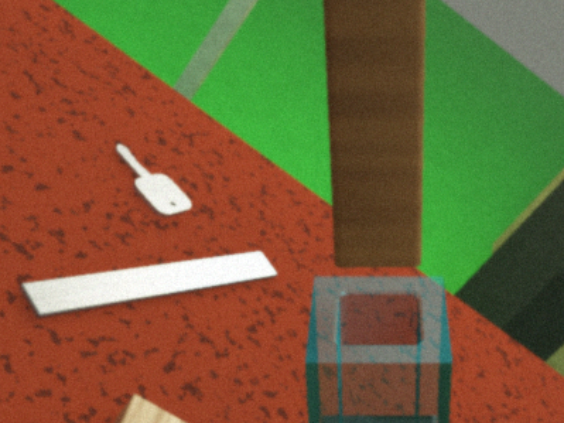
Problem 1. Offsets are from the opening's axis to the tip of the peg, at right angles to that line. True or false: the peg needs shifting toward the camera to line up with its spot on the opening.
False
